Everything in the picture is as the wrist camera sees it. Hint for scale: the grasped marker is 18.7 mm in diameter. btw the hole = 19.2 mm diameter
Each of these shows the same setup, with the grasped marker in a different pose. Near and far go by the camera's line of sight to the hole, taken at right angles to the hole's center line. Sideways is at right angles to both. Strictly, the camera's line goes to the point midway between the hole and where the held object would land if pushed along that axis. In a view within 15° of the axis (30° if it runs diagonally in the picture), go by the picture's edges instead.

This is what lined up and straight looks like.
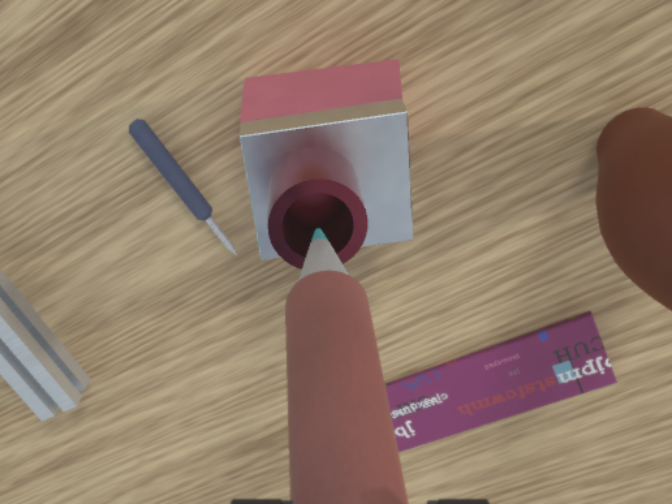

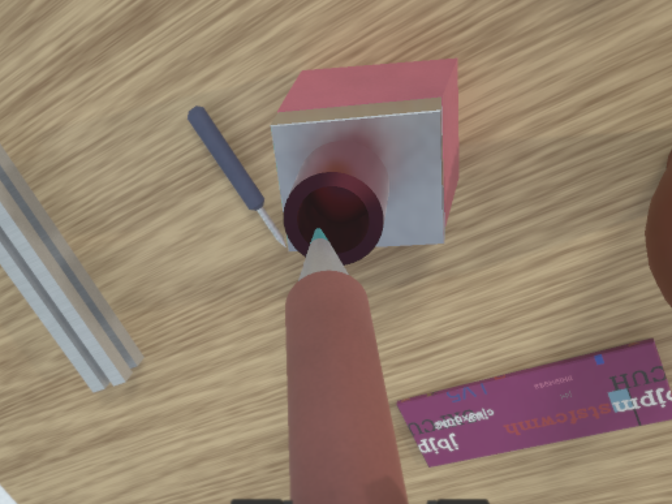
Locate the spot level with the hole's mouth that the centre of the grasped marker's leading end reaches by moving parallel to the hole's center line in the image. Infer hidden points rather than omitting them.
[319, 227]

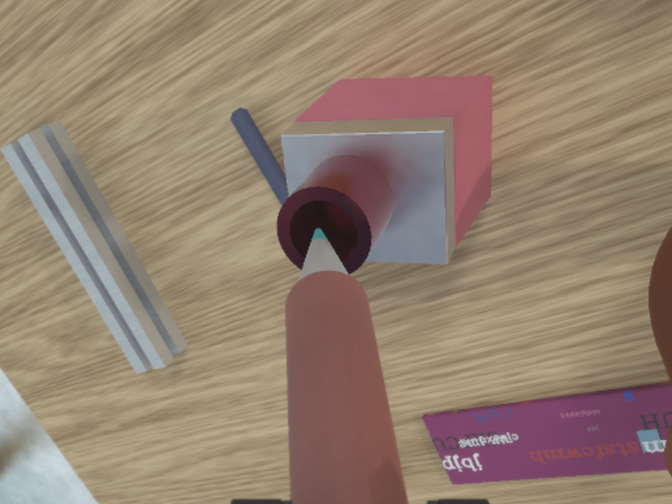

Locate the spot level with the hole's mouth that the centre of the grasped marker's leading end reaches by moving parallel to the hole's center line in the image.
[321, 227]

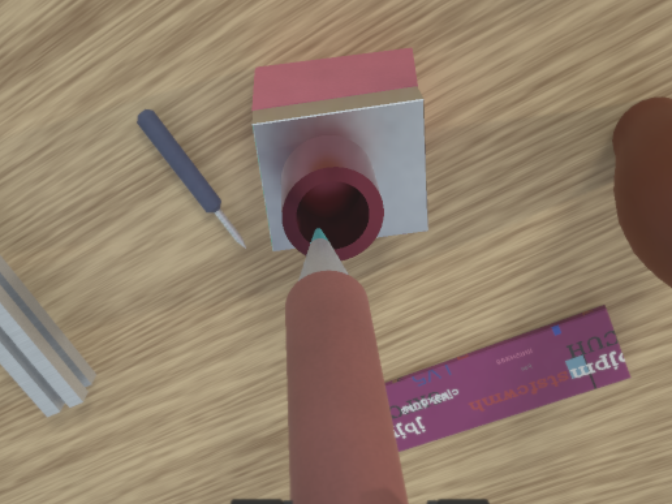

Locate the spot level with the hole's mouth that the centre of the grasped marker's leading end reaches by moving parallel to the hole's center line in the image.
[318, 230]

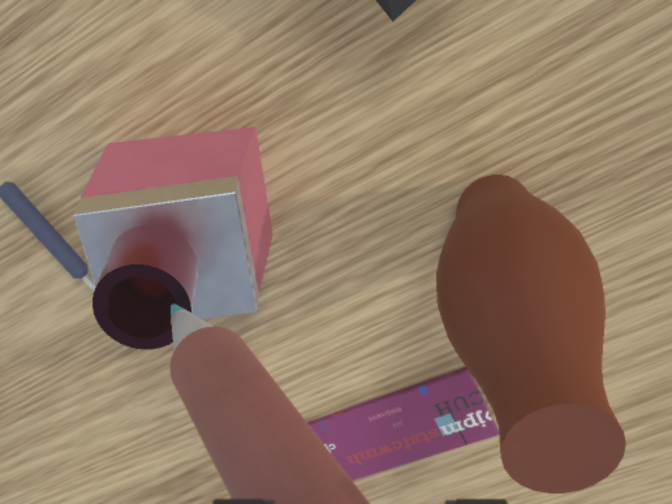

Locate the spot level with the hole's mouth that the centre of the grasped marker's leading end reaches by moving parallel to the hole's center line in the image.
[174, 306]
